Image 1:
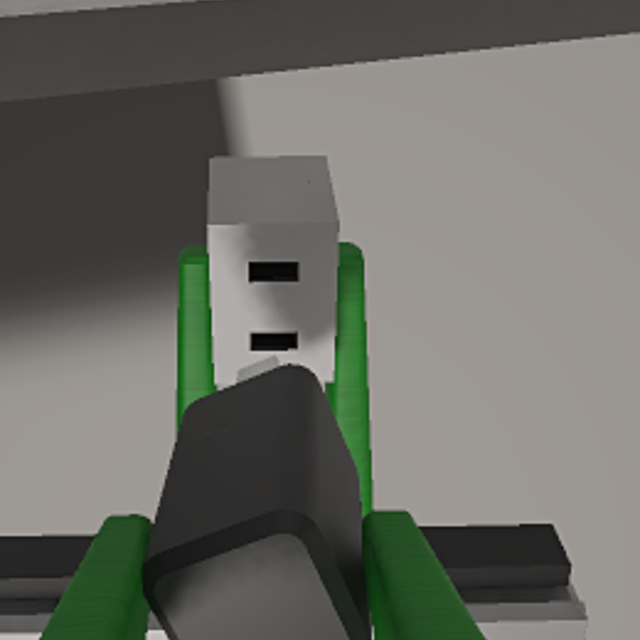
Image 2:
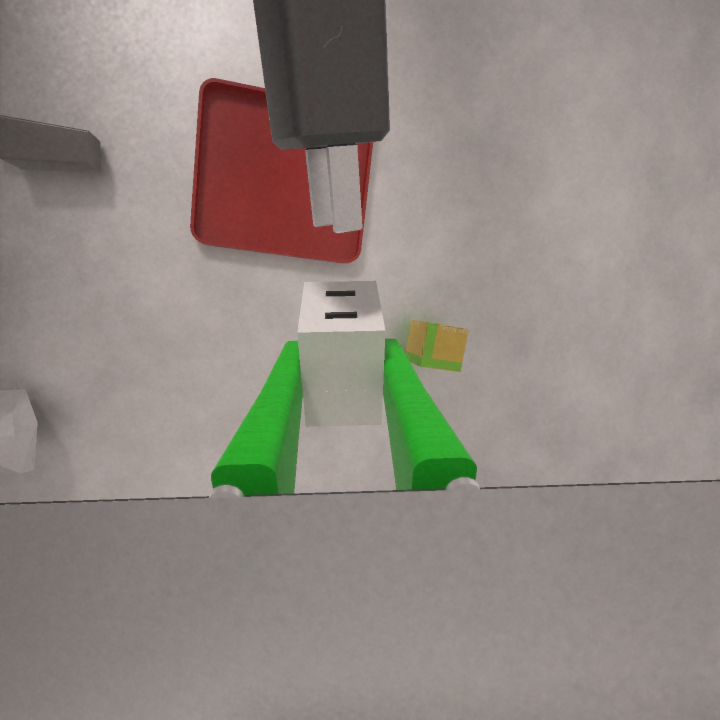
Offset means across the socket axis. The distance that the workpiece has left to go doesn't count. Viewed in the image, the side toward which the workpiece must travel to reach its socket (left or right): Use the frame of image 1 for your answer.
Right
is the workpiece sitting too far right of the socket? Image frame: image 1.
no
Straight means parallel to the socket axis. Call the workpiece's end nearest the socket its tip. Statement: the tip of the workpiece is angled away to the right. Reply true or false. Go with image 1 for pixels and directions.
true
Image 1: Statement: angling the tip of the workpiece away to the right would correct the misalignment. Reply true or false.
false
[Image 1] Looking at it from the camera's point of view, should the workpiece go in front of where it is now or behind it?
front
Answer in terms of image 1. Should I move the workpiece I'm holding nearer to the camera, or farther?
I should move it nearer.
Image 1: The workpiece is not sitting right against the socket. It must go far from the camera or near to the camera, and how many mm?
Near to the camera, by 5 mm.
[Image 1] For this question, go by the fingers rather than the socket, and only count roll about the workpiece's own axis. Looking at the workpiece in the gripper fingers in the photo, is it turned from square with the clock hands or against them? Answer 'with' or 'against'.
against
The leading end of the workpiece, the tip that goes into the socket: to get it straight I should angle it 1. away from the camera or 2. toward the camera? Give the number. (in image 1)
2
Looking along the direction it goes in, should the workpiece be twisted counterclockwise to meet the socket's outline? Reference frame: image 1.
No.
